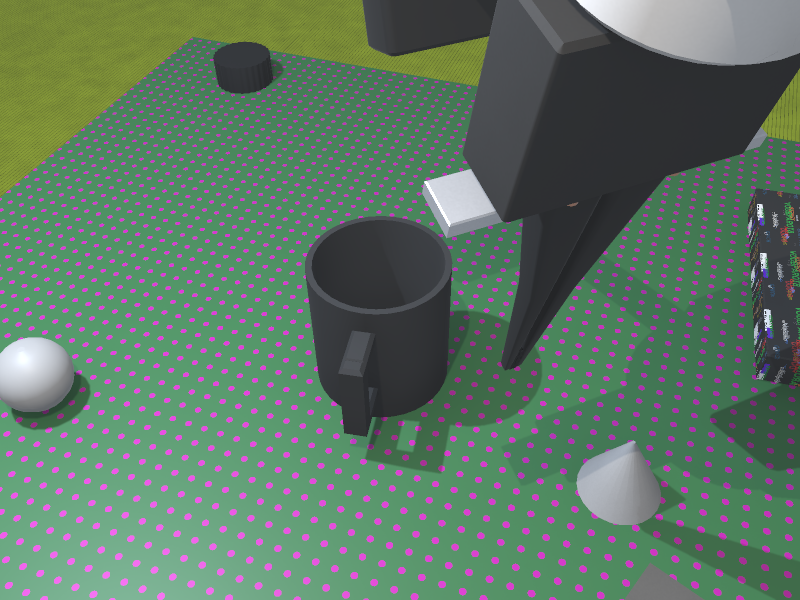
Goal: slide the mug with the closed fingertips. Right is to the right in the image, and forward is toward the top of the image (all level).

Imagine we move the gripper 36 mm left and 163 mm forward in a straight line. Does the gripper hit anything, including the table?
No
